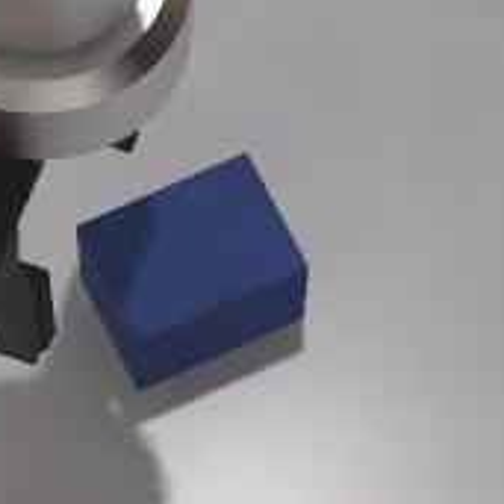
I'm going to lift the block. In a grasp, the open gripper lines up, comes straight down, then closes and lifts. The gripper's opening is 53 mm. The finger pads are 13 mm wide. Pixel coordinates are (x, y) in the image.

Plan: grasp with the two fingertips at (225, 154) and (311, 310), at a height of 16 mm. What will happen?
It's held firmly, and lifts cleanly.
